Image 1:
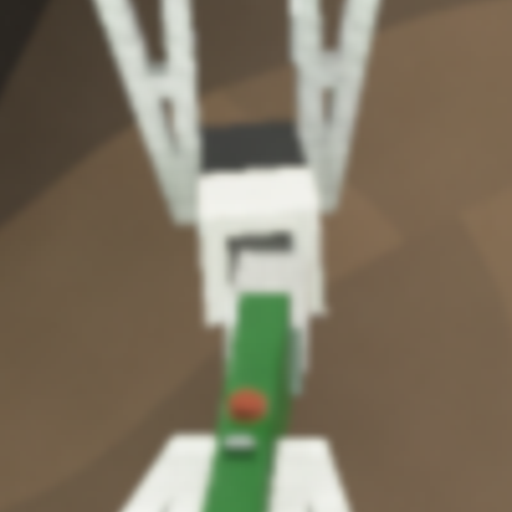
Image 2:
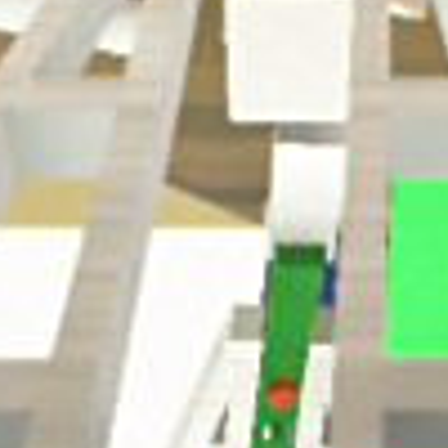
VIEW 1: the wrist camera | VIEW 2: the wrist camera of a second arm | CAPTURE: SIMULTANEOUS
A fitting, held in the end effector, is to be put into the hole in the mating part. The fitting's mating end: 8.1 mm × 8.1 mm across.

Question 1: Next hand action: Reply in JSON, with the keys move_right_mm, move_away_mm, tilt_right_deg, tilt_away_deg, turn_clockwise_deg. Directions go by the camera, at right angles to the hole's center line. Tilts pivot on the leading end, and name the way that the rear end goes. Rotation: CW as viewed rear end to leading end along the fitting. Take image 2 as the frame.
{"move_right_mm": -1.3, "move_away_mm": 0.1, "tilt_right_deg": 7, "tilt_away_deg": -7, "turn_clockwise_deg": -3}
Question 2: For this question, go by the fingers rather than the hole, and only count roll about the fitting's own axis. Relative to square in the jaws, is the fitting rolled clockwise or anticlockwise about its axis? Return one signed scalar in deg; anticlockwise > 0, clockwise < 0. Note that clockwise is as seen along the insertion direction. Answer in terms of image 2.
0
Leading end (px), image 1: [275, 281]
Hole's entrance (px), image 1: [262, 265]
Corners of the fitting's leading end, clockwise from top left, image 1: [242, 252], [307, 253], [307, 310], [244, 309]
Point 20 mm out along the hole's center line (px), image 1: [269, 327]
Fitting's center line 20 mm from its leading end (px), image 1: [262, 369]
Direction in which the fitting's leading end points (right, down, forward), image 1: [0.02, -0.36, 0.93]
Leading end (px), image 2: [314, 119]
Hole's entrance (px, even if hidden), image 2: [302, 76]
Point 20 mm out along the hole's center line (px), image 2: [305, 218]
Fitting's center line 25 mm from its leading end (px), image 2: [294, 268]
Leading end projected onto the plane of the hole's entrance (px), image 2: [313, 76]
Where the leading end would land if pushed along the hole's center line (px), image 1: [273, 264]
